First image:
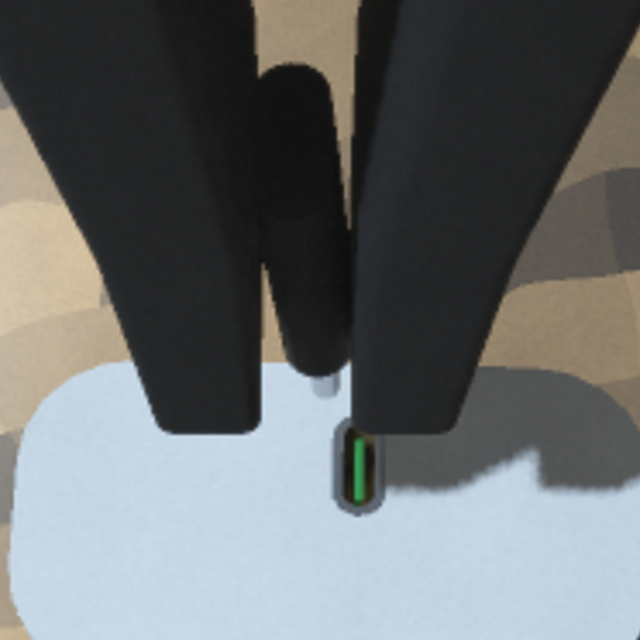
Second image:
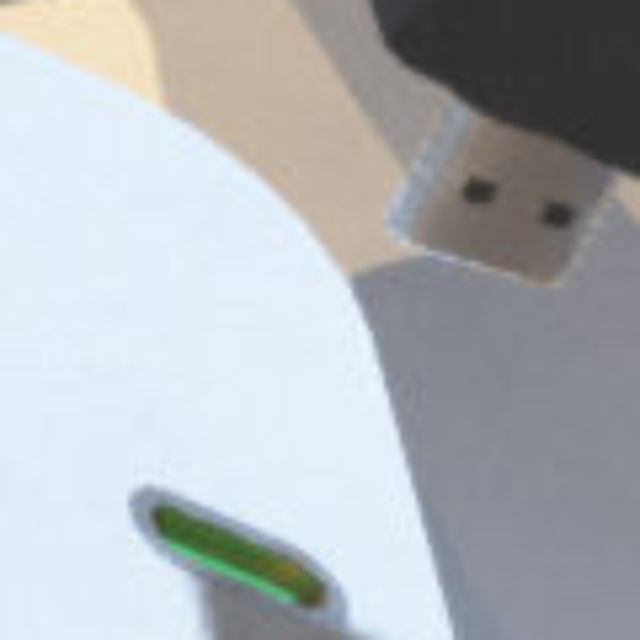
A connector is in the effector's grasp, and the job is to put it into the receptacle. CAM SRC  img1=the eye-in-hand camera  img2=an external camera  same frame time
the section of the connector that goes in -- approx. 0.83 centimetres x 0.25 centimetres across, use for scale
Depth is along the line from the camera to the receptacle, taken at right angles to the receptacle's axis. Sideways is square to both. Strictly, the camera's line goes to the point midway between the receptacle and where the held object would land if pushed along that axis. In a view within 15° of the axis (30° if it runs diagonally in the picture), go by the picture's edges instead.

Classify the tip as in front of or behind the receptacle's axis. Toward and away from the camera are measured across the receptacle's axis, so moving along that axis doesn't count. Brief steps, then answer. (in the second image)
The second image: tip at (473, 254), receptacle at (239, 558)
The first image: tip at (325, 355), receptacle at (359, 465)
Let g be the gap along the axis, d the offset away from the second image's camera, and s the offset to the right in the second image
s ≈ -0.5 mm
In the second image it looks 15.3 mm out along the axis: 0.88 g + 0.47 d = 15.3
In the first image it looks -3.5 mm across the axis (right is positive): -0.88 d + 0.48 s = -3.5
Solving: g = 15.4 mm, d = 3.7 mm
Answer: behind

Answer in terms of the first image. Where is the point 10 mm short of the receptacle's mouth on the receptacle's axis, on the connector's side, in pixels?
(363, 406)

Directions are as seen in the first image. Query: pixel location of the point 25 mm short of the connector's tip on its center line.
(297, 185)

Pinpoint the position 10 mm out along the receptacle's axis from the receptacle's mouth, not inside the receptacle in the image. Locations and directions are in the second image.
(380, 387)

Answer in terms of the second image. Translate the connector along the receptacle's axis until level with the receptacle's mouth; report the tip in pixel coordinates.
(258, 518)

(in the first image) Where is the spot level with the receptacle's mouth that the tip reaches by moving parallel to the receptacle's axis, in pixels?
(323, 450)

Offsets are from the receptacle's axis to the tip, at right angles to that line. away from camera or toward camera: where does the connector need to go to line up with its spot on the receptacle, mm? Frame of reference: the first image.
toward camera, 1.5 mm

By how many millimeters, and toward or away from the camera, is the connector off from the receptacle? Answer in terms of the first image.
1.5 mm away from the camera.
